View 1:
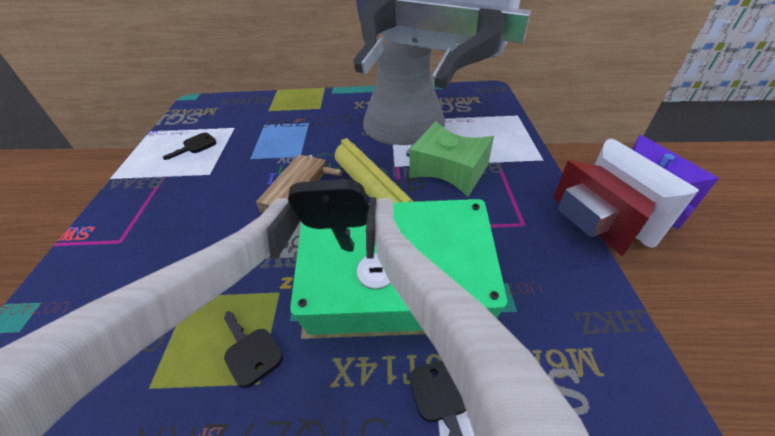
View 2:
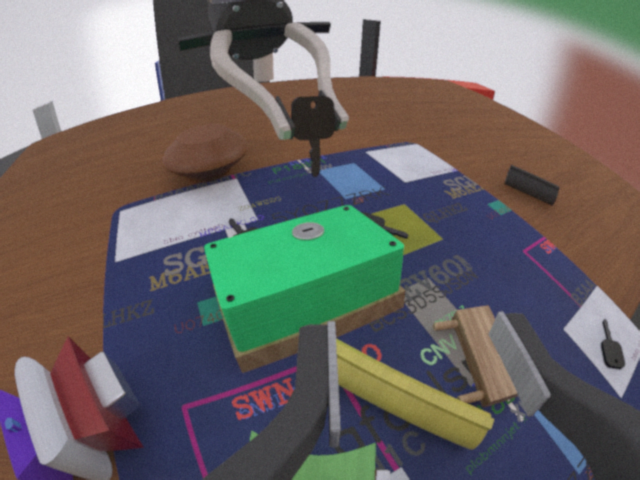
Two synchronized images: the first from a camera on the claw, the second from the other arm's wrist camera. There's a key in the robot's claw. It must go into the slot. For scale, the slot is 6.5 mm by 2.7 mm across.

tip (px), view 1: (350, 249)
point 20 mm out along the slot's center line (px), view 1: (373, 249)
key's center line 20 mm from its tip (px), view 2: (313, 141)
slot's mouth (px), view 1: (375, 270)
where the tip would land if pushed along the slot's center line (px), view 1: (357, 279)
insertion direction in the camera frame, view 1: [0.03, 0.56, 0.83]
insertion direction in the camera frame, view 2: [0.06, 0.85, 0.52]
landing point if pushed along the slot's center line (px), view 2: (318, 222)
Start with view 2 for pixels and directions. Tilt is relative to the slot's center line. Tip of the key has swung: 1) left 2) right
1
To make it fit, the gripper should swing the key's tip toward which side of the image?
Right
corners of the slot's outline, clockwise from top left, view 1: (369, 267), (382, 267), (382, 272), (369, 272)
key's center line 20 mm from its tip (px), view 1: (340, 225)
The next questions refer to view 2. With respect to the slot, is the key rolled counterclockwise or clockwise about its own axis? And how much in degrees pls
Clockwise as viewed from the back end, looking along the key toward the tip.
2 degrees clockwise
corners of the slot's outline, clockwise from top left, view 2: (301, 230), (312, 227), (313, 229), (303, 232)
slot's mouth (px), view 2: (307, 229)
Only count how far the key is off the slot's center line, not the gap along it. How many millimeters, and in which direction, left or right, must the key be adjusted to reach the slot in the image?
6.3 mm, left
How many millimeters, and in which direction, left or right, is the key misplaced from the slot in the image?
6.3 mm, right
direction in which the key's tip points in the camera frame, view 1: [0.10, 0.50, 0.86]
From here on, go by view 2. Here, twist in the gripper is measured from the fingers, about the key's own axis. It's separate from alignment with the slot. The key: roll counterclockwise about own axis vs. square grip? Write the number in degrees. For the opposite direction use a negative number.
0
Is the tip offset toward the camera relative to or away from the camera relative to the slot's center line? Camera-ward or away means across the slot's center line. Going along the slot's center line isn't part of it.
away
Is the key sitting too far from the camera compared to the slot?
Yes
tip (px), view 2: (314, 176)
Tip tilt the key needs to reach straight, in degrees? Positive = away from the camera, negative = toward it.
+5°
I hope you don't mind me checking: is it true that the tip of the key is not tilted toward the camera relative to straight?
No
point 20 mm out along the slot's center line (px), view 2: (305, 198)
